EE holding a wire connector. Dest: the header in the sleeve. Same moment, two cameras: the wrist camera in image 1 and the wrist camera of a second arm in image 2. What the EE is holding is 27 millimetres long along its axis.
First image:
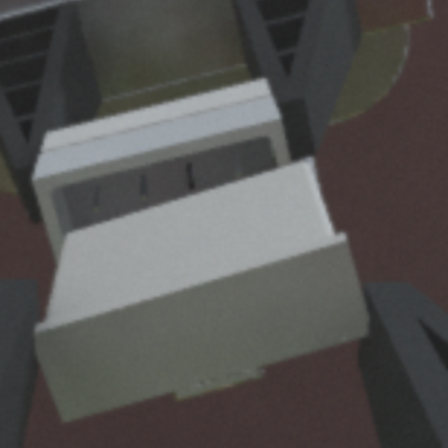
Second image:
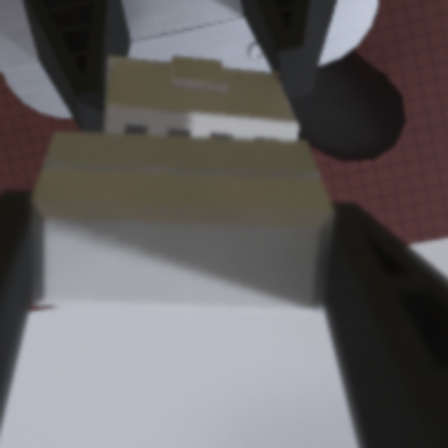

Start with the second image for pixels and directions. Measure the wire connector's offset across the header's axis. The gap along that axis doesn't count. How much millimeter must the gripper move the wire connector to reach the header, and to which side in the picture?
3 mm to the left

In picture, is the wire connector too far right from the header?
Yes

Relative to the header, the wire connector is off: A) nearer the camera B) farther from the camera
B
